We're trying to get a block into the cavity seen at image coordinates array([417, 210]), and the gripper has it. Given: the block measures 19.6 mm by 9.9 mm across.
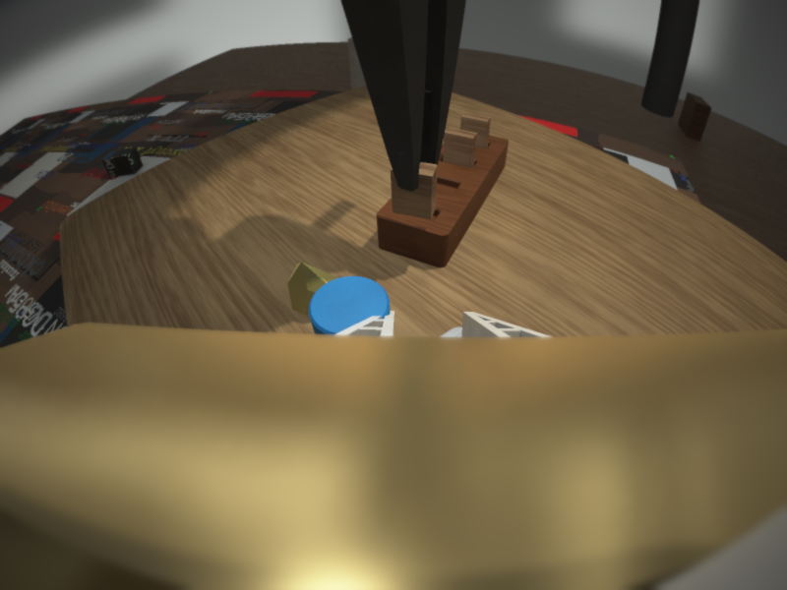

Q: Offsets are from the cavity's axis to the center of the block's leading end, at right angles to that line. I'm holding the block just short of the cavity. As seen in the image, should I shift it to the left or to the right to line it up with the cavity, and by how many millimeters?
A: To the right, 1.6 mm
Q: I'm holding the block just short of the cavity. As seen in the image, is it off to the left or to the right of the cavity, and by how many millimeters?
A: To the left, 1.6 mm
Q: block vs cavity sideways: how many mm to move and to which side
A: 1.6 mm, right
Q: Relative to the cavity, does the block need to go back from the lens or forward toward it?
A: Back from the lens, 16.6 mm.
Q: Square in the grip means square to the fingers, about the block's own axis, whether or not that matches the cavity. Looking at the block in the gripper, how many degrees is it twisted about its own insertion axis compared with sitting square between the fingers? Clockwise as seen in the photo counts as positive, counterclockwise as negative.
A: -12°
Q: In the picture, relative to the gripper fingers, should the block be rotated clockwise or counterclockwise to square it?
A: It should be rotated clockwise.
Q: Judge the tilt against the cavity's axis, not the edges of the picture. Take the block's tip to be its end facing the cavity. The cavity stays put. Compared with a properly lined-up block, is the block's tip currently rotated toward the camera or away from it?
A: The tip is rotated 5° away from the camera.
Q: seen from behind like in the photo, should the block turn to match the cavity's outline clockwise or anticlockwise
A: clockwise
